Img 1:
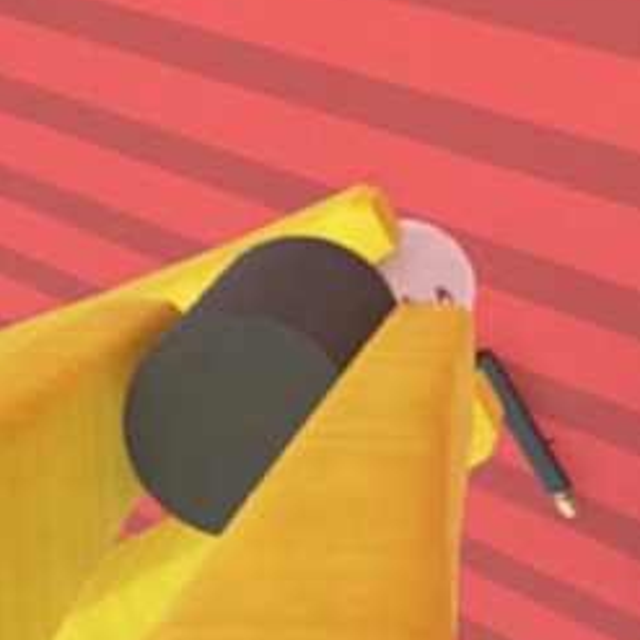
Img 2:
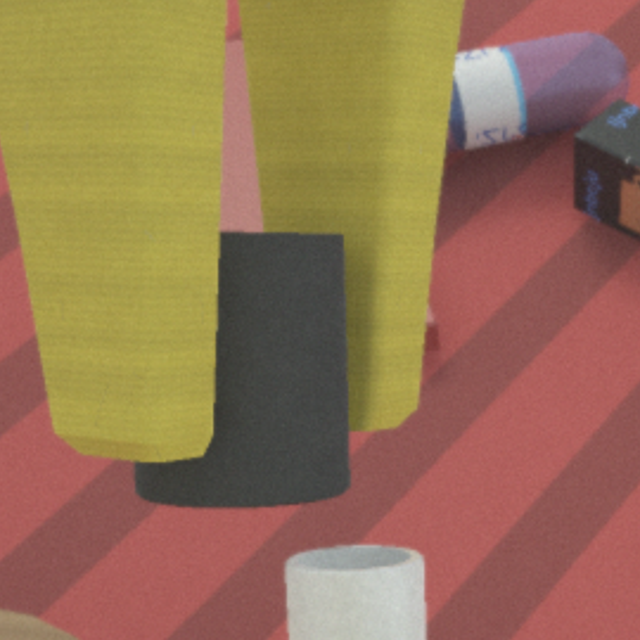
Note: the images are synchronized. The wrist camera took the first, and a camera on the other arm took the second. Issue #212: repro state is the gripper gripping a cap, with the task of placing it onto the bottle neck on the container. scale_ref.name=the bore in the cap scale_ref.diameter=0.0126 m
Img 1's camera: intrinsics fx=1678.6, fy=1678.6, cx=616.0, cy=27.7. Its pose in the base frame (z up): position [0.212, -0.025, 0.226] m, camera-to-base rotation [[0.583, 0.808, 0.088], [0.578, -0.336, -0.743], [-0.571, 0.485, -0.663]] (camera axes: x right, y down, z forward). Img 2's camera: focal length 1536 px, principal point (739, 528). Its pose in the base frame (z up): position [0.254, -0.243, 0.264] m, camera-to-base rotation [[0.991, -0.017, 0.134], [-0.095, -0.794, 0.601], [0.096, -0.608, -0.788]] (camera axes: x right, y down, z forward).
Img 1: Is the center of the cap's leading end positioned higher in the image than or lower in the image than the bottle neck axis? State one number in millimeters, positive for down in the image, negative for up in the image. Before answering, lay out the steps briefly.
Leading end at (304, 331), bottle neck at (315, 447)
Gap along the axis ≈ 4.5 mm
Pushed straight on, it lands at (315, 315)
Its miss has a component of 131.8 px up in the image
Scale that way ≈ 10.73 px/mm
Offset = 131.8 / 10.73 = 12.3 mm
Answer: -12.3

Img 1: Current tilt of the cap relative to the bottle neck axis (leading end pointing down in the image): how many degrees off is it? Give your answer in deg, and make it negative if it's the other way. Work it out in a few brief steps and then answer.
Leading end at (304, 331)
20 mm back along its center line: (245, 419)
If it were straight, that would be at (244, 415)
The difference has a component of 3.5 px down in the image
At about 12.84 px/mm, that's 3.5 / 12.84 = 0.3 mm
Its rear end leans asin(0.3 / 20) = 1° that way, so its leading end points up in the image
Answer: -1
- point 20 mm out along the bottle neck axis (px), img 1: (260, 545)
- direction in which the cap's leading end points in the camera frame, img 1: [0.04, -0.15, 0.99]
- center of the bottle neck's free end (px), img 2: (355, 558)
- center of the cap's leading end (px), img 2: (245, 491)
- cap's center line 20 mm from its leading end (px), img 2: (235, 253)
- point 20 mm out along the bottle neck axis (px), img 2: (345, 312)
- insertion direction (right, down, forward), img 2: [-0.01, 0.98, 0.18]
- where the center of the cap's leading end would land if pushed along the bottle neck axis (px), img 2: (247, 542)
